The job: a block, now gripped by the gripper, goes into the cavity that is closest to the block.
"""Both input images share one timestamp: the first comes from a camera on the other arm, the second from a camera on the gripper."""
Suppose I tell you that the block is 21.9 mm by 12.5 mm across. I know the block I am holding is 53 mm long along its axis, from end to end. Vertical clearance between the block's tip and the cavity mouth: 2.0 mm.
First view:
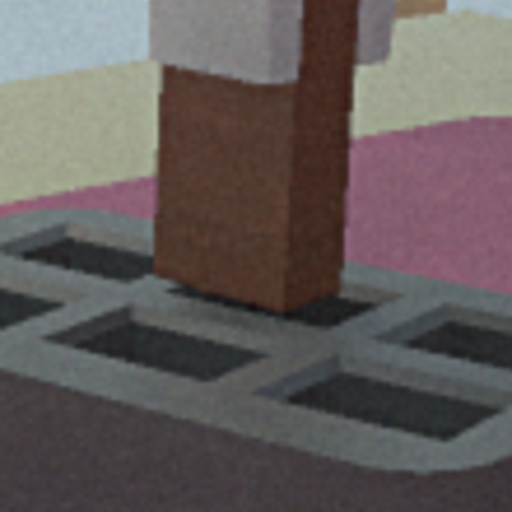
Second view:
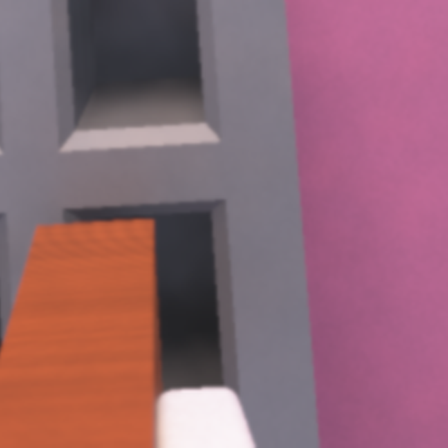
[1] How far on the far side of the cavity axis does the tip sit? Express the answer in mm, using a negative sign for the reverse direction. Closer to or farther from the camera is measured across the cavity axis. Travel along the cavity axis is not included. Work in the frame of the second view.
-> -1

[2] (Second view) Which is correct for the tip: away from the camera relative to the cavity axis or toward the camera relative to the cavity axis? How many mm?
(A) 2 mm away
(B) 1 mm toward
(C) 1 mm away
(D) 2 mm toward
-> B

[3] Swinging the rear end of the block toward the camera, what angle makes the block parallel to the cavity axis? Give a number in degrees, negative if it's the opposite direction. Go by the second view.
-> +2

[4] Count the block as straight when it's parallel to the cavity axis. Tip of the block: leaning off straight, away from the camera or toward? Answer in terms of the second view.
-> Toward

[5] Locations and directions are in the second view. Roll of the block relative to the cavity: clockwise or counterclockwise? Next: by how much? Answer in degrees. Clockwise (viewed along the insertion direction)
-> 1° clockwise

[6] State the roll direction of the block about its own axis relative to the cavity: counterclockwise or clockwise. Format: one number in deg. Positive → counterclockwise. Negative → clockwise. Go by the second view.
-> -1

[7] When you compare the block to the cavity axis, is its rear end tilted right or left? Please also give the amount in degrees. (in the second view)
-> 3° right

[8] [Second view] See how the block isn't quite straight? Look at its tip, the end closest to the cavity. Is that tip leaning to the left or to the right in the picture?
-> Left

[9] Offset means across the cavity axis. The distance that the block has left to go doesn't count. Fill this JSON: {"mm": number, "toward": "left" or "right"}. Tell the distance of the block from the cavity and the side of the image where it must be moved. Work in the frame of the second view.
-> {"mm": 6, "toward": "right"}

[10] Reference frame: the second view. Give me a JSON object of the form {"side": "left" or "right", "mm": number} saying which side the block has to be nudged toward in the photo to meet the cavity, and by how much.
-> {"side": "right", "mm": 6}
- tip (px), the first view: (246, 285)
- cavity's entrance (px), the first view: (284, 293)
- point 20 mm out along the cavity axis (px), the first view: (283, 145)
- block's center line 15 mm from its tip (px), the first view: (251, 173)
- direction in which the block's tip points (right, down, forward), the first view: [-0.11, 0.96, 0.25]
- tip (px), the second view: (100, 324)
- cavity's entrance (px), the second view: (152, 333)
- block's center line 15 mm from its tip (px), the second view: (92, 398)
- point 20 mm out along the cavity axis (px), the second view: (143, 428)
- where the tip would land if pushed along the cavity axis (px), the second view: (102, 316)
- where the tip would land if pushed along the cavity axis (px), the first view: (247, 300)
